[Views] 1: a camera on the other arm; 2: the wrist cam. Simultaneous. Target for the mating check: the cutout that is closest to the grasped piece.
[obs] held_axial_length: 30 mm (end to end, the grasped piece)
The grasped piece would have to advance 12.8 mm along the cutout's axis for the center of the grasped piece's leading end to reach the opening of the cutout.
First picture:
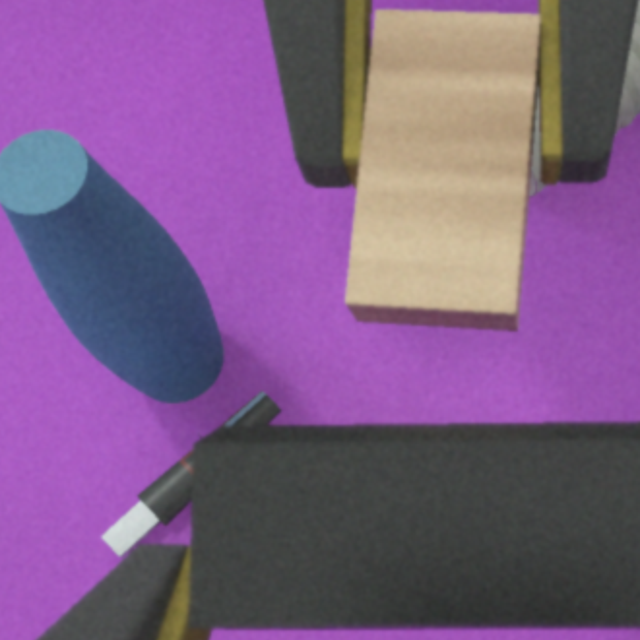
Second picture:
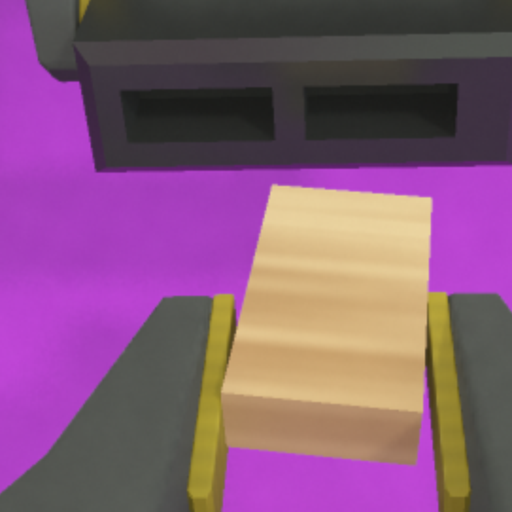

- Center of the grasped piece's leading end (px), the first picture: (433, 317)
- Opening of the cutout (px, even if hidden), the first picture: (391, 437)
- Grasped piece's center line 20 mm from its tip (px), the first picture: (451, 125)
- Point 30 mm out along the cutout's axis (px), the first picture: (393, 130)
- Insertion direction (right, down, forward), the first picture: [0.00, 0.99, -0.14]
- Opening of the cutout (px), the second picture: (380, 112)
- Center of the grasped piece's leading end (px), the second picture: (350, 216)
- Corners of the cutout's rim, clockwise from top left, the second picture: (303, 86), (458, 83), (455, 137), (305, 140)
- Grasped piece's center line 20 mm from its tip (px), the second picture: (331, 345)
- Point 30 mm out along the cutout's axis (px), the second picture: (390, 283)
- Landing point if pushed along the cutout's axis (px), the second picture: (349, 150)
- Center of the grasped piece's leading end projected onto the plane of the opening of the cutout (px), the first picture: (433, 446)

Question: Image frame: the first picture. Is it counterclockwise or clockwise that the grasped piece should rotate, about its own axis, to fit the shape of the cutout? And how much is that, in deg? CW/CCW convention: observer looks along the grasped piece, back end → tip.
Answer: 3° counterclockwise

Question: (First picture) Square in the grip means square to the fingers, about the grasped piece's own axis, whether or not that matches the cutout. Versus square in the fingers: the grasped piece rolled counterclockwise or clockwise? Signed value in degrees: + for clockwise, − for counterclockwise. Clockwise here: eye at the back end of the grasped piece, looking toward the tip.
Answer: 3

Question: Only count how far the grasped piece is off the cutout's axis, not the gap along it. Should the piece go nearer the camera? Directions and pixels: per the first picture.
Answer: Yes

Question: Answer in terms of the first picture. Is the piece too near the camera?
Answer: No

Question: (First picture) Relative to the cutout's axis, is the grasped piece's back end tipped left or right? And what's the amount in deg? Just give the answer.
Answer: 5° right

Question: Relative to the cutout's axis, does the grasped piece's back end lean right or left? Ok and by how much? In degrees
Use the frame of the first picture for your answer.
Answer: 5° right

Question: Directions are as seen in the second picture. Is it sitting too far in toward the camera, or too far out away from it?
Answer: Too far out away from it
